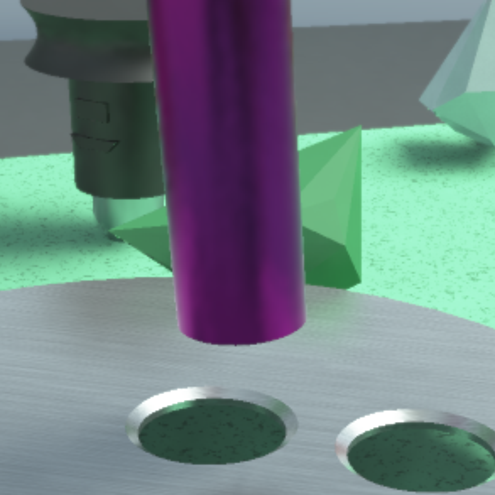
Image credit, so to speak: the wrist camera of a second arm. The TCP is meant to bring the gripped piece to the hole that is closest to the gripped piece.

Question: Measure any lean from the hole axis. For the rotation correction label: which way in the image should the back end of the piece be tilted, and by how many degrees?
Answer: Right, 4°

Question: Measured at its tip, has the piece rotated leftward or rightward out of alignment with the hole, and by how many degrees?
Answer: Rightward, 4°

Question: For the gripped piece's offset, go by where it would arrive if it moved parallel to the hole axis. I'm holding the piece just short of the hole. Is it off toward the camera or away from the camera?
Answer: It's off toward the camera.

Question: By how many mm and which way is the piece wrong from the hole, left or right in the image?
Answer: 5.3 mm right

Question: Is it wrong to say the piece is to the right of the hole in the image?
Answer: No
